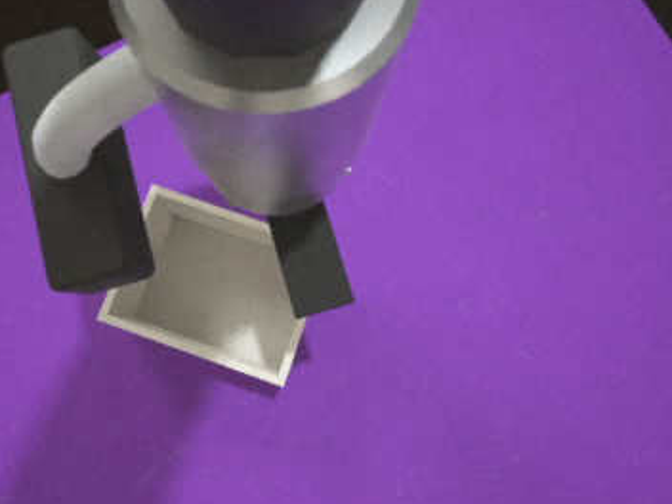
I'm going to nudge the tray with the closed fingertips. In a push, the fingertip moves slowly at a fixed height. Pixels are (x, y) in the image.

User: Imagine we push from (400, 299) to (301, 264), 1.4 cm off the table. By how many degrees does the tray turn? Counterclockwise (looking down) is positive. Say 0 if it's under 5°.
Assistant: 17
